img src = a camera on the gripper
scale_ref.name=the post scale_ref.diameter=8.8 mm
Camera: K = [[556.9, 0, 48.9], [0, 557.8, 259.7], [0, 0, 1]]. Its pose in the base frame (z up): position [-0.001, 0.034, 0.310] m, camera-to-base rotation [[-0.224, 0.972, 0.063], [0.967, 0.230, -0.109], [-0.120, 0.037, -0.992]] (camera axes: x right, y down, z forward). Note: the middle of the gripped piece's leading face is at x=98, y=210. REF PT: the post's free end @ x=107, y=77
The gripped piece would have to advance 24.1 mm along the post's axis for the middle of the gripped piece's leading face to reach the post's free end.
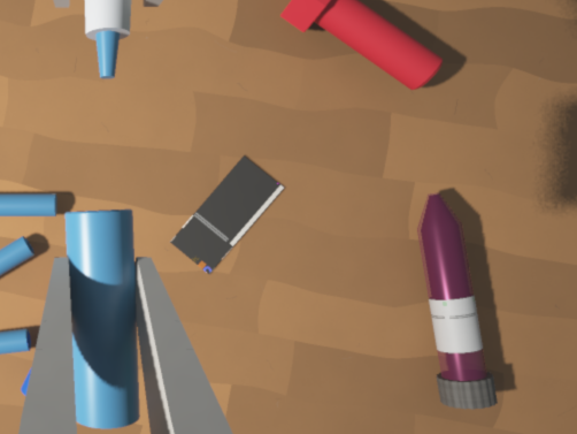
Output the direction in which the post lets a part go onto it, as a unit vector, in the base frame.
[-0.97, -0.22, 0.06]

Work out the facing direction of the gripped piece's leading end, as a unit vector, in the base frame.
[-0.96, -0.27, 0.06]

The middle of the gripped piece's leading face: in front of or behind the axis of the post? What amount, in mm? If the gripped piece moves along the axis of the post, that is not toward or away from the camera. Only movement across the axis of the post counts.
In front, 1.0 mm

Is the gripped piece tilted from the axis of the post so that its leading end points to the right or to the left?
Left

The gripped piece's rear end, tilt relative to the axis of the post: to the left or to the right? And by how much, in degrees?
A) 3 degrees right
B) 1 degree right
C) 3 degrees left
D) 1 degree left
A

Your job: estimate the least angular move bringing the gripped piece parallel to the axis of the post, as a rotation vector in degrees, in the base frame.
[0, 0, -3]

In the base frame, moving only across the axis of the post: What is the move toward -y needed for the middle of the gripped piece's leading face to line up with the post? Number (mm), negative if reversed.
-1.4

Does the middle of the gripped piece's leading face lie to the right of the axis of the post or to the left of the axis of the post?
Left

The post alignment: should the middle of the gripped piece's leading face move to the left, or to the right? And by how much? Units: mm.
Right, 1.5 mm

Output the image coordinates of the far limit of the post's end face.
x=107, y=79

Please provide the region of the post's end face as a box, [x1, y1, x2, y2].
[100, 75, 114, 79]

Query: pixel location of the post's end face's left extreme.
x=100, y=77

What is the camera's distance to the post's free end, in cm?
10.7 cm

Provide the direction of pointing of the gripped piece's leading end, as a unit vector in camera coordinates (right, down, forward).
[-0.05, -0.99, -0.09]

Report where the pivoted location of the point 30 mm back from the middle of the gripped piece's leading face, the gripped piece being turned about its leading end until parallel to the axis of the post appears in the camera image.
x=97, y=369

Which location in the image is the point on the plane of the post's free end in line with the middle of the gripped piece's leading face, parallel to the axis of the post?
x=99, y=76

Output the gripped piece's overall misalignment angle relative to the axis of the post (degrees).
3 degrees
